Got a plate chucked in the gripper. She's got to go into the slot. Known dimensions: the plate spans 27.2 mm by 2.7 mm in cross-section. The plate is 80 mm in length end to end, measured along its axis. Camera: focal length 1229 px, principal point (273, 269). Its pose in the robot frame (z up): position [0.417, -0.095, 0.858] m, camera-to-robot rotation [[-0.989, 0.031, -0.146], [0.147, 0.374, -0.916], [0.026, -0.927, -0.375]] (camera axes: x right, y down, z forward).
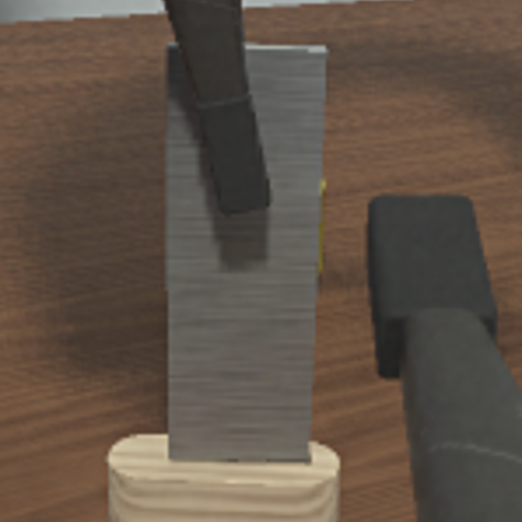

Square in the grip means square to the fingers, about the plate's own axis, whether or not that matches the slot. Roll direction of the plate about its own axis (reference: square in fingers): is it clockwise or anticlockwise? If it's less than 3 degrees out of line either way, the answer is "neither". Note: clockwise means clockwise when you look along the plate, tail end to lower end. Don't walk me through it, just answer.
neither

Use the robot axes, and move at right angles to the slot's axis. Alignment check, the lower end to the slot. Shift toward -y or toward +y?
-y

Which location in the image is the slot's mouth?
(239, 455)

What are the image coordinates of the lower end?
(239, 456)

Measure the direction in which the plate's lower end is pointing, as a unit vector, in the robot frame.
[0.00, 0.00, -1.00]

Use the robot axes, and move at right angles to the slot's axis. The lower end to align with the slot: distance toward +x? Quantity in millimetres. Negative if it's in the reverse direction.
-1

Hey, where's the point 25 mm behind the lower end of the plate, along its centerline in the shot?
(241, 340)

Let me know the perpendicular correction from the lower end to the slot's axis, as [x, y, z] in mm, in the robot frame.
[-0.5, -2.9, 0.0]

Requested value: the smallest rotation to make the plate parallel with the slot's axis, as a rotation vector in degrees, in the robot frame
[0, 0, 0]

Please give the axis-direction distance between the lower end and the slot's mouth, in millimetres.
1 mm

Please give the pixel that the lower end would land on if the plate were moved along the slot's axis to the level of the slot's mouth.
(238, 462)

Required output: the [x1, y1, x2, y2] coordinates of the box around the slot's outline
[166, 446, 312, 463]

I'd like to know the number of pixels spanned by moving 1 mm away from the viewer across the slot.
2.6

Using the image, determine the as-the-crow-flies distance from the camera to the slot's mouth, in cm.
24.5 cm

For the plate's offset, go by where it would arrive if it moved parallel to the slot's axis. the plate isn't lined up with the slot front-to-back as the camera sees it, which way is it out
forward, toward the camera

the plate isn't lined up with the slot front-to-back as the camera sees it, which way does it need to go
back, away from the camera
